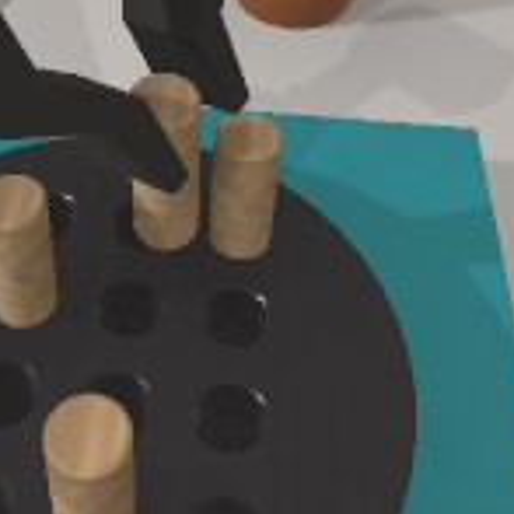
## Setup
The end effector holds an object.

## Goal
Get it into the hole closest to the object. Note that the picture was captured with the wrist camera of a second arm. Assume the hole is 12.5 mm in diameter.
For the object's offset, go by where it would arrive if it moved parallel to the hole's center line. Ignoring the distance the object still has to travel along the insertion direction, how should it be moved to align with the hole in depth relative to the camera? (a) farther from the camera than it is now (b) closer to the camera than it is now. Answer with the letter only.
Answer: a
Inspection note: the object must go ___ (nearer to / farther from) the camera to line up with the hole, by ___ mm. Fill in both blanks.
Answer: Farther from, 4.5 mm
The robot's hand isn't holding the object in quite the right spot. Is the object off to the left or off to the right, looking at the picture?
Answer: It's off to the right.
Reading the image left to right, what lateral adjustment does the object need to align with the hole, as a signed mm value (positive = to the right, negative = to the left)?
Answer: -4.9 mm
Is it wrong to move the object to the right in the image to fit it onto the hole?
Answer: Yes
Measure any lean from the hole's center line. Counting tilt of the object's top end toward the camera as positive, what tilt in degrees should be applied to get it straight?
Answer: -8°
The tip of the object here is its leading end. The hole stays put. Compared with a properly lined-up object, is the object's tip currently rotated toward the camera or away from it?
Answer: The tip is rotated 8° away from the camera.
